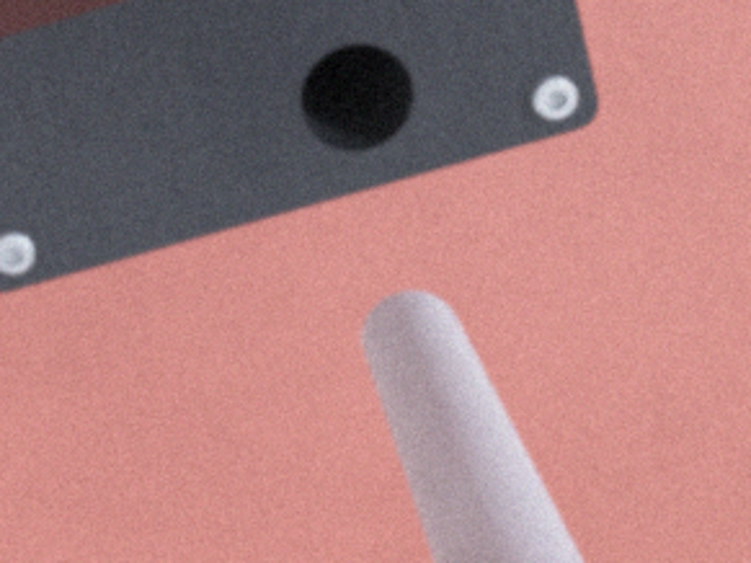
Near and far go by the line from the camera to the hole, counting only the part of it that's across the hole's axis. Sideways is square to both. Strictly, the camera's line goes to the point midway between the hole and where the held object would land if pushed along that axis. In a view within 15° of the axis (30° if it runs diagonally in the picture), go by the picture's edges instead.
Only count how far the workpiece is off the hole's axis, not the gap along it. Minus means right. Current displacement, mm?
8.7 mm
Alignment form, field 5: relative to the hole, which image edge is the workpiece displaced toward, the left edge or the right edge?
Left edge
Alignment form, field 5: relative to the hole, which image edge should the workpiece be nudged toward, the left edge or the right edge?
Right edge
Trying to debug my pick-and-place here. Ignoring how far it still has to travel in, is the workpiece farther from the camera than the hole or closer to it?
Farther
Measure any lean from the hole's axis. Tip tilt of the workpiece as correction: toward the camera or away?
As correction, the tip should be tilted 8.9° toward the camera.
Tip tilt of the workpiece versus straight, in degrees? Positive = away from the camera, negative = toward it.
+8.9°
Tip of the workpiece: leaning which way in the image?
Right
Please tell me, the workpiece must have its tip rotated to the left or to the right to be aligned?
To the left.
